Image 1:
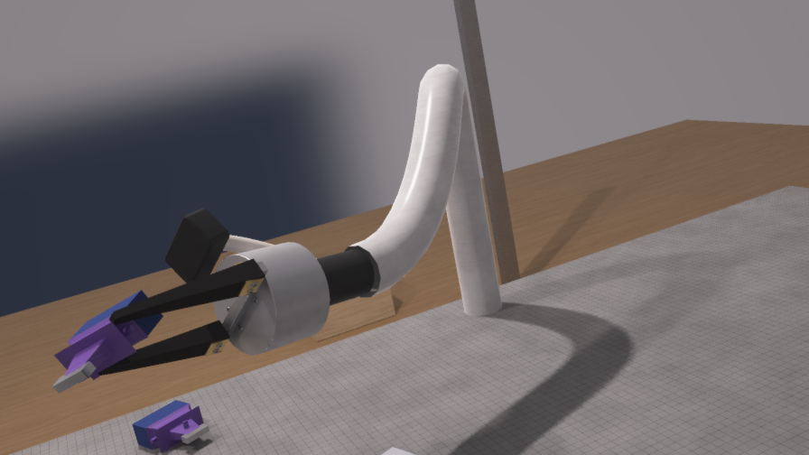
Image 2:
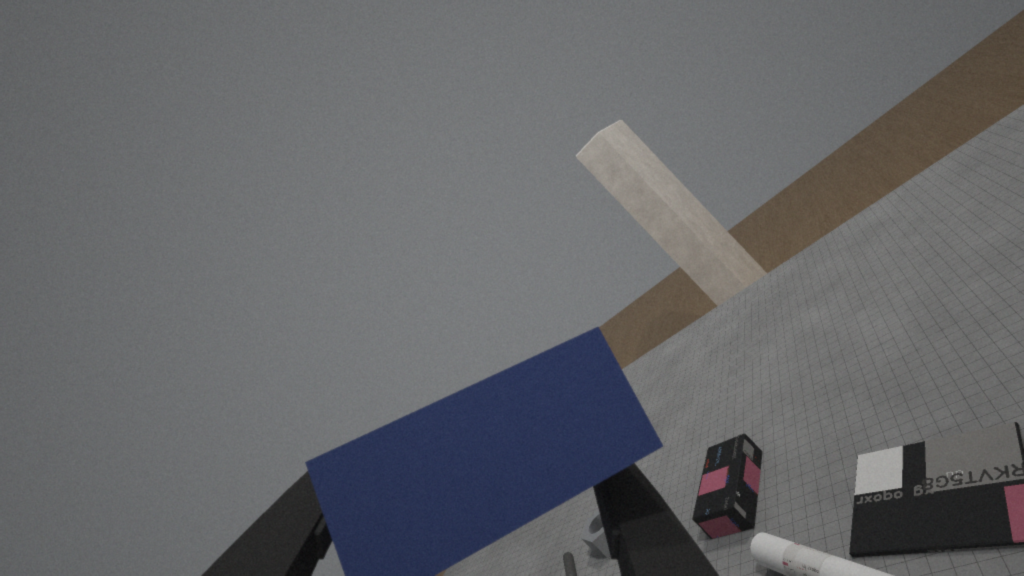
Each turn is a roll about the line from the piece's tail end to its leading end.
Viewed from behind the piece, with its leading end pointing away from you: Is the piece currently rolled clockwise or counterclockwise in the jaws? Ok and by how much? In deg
Counterclockwise, 26.2 degrees
